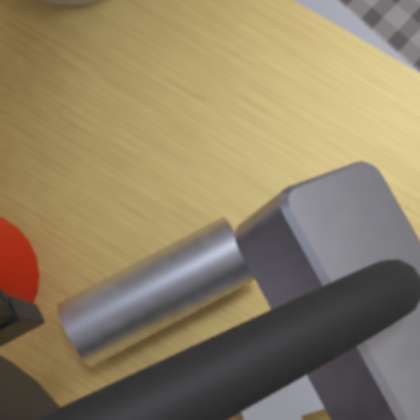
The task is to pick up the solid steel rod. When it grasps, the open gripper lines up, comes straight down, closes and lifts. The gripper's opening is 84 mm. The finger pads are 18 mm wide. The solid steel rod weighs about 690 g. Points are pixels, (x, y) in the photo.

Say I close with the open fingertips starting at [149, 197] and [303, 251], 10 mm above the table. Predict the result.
It slips out as the fingers close.
